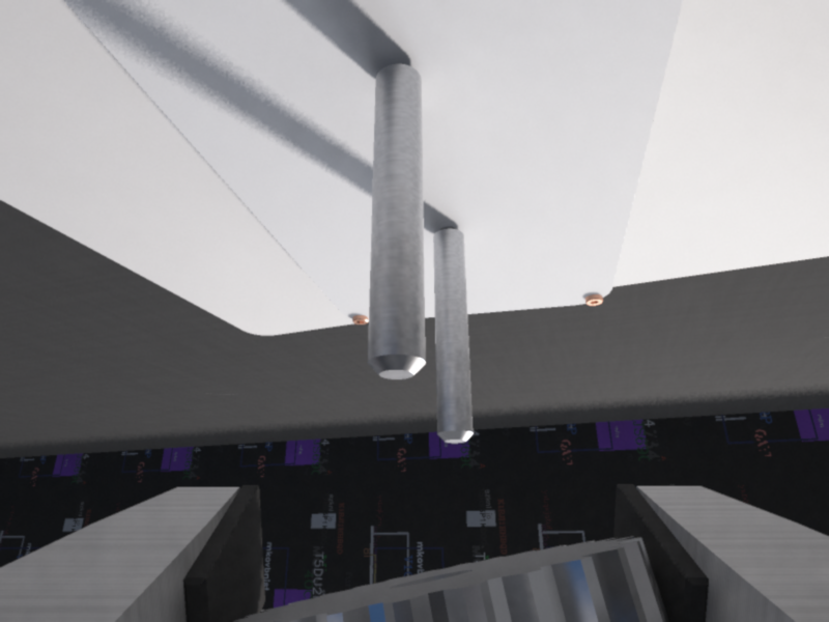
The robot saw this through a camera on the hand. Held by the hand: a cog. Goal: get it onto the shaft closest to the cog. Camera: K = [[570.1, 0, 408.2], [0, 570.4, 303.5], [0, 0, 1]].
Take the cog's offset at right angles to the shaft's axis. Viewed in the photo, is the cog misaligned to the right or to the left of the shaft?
Right
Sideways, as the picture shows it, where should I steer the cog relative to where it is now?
Further left
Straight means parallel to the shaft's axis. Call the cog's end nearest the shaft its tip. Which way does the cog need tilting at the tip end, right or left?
Right
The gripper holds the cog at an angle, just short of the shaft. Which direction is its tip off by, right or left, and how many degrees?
Left, 11 degrees
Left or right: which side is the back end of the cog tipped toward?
Right
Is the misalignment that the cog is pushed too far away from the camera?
No
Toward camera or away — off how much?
1.4 mm toward the camera.
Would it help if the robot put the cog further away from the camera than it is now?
Yes
